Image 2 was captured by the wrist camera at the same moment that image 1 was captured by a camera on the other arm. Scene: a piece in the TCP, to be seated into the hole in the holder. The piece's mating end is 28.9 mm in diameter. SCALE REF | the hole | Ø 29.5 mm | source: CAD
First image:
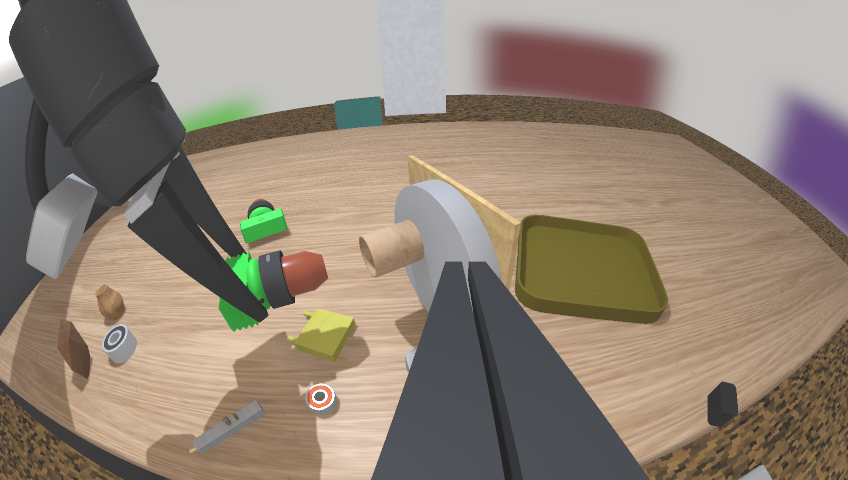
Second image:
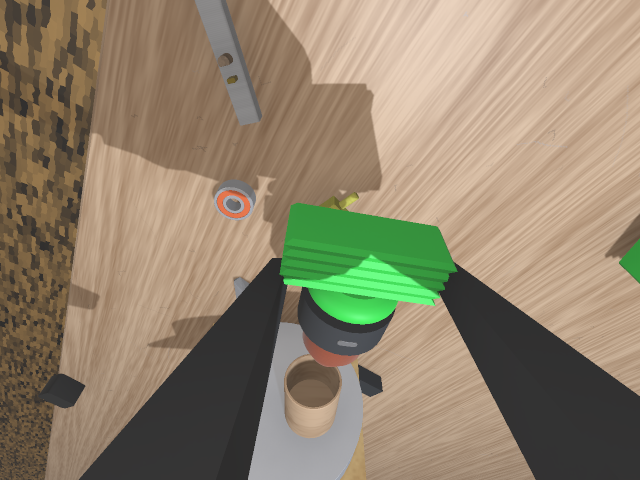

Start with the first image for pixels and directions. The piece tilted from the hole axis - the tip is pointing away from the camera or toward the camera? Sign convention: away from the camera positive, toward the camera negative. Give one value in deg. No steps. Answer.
-5
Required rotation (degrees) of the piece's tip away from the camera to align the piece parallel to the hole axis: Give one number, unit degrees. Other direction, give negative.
+5
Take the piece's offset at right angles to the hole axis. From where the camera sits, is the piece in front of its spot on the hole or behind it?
behind
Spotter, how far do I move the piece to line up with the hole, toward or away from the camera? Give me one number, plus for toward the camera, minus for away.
+4.4 mm
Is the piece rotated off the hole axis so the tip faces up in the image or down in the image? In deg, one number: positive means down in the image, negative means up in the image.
+5
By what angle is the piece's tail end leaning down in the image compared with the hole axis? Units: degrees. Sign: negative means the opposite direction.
-5
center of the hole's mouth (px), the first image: x=367, y=257
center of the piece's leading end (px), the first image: x=325, y=266
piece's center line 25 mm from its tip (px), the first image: x=291, y=275
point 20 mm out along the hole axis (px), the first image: x=341, y=266
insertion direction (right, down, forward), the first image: [0.86, -0.32, 0.39]
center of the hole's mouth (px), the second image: x=313, y=379
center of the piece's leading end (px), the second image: x=328, y=350
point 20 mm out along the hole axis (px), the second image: x=315, y=360
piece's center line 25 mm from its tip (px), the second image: x=339, y=319
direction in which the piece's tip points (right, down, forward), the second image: [-0.18, 0.76, 0.63]
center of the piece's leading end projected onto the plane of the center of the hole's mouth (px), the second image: x=323, y=380
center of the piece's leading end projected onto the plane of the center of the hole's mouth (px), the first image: x=364, y=252
